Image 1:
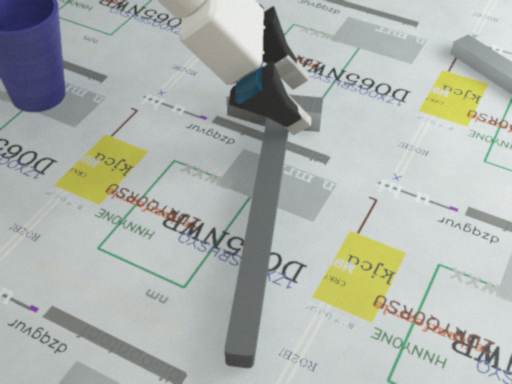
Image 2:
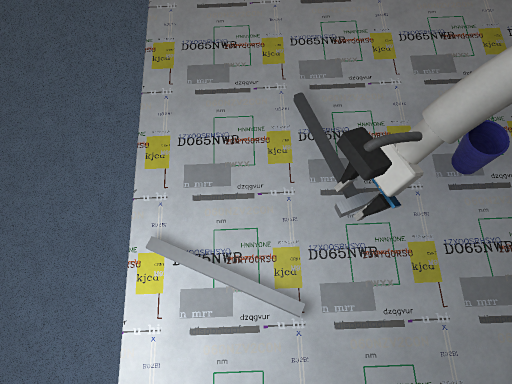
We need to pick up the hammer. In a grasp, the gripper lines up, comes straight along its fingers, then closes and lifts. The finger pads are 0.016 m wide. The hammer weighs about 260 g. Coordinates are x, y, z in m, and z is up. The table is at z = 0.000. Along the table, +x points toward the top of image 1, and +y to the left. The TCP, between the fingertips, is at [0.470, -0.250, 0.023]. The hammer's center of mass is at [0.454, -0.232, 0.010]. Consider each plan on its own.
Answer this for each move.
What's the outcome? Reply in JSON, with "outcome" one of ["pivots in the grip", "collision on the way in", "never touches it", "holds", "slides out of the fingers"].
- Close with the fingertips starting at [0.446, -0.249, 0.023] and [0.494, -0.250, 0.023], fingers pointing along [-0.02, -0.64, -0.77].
{"outcome": "holds"}
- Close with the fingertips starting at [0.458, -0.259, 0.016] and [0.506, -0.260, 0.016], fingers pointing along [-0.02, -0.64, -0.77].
{"outcome": "holds"}
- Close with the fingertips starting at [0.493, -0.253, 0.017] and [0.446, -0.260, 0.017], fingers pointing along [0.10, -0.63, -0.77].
{"outcome": "holds"}
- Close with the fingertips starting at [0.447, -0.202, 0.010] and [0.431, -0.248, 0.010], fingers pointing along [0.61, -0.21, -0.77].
{"outcome": "holds"}
